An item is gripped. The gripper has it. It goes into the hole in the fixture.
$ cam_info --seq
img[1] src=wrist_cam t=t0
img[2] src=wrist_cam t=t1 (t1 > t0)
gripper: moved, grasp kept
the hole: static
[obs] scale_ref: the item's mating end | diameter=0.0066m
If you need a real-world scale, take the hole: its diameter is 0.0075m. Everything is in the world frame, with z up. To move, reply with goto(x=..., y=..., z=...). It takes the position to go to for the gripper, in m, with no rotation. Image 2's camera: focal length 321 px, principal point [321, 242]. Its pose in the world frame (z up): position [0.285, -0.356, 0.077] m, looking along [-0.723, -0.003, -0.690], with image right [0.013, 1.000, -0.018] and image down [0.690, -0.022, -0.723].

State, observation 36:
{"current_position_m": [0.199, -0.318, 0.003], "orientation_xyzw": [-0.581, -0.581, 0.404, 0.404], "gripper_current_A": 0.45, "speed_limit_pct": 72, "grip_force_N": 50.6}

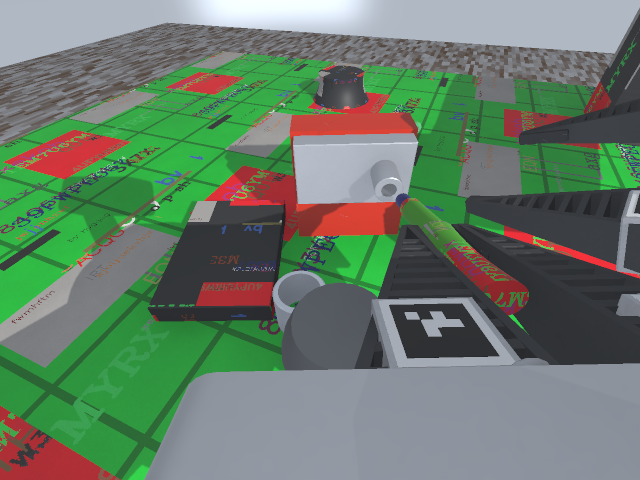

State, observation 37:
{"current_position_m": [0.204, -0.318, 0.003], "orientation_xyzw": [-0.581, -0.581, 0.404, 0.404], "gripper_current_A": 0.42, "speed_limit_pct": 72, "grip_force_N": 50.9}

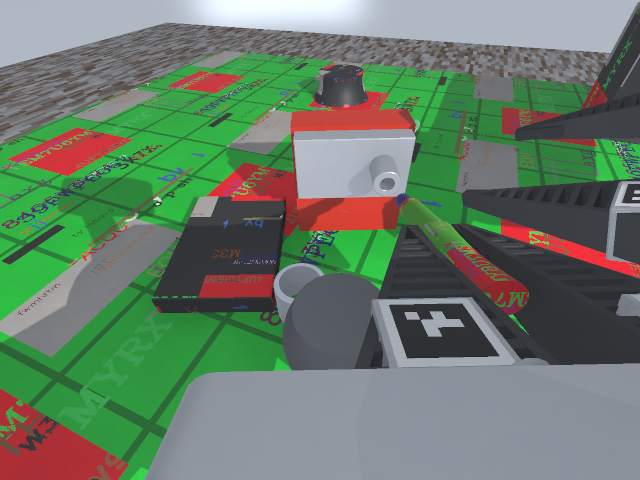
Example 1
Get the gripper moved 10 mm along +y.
goto(x=0.204, y=-0.308, z=0.003)
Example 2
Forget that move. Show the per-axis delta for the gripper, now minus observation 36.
[0.005, 0.000, 0.000]
